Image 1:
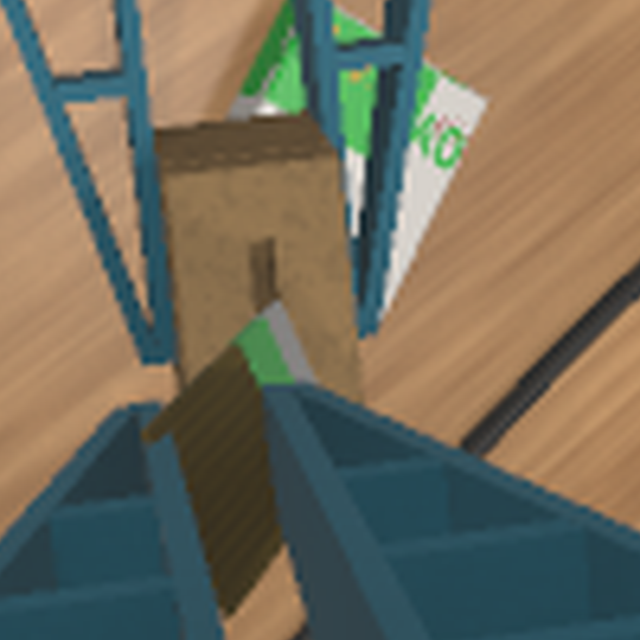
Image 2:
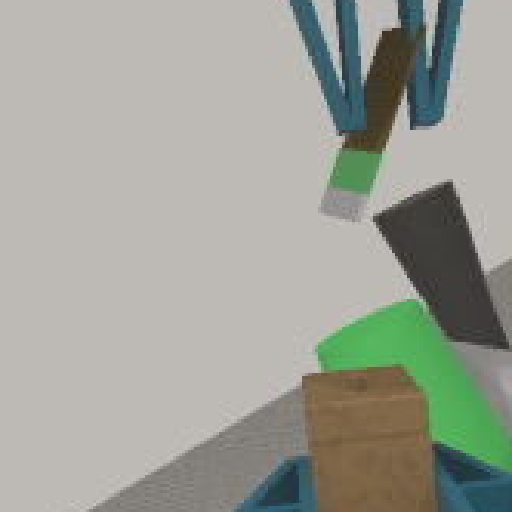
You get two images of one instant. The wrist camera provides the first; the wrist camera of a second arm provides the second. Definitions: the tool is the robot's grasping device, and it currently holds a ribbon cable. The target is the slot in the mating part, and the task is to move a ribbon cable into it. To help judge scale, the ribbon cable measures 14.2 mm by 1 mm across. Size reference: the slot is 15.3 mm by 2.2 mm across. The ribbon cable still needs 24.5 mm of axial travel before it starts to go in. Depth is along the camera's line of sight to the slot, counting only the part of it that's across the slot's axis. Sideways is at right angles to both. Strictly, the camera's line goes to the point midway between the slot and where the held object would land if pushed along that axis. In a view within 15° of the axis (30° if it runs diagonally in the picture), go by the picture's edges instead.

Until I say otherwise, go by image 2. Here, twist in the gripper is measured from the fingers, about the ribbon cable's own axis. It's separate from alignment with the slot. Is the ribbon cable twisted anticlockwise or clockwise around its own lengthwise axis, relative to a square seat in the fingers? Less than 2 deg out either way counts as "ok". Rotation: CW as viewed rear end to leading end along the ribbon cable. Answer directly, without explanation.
anticlockwise

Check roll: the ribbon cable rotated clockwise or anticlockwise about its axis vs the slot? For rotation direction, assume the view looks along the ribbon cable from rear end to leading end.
anticlockwise

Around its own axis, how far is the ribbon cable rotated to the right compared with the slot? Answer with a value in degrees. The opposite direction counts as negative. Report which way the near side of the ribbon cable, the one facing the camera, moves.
19.3

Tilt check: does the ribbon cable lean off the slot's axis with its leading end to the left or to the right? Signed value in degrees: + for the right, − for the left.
-24.7
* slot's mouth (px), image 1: (268, 322)
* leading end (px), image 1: (310, 381)
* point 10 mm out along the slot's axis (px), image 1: (281, 354)
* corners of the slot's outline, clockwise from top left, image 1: (248, 243), (271, 240), (288, 401), (265, 404)
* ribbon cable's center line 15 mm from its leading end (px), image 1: (251, 449)
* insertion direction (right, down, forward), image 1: [-0.12, -0.15, 0.98]
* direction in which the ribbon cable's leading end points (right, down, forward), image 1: [0.31, -0.19, 0.93]
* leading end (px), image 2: (338, 217)
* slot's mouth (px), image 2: (358, 382)
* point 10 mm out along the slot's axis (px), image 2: (352, 315)
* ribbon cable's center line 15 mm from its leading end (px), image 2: (372, 119)
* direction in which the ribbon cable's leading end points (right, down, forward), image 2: [-0.33, 0.94, -0.01]
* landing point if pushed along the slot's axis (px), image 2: (354, 385)
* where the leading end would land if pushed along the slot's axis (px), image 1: (274, 301)
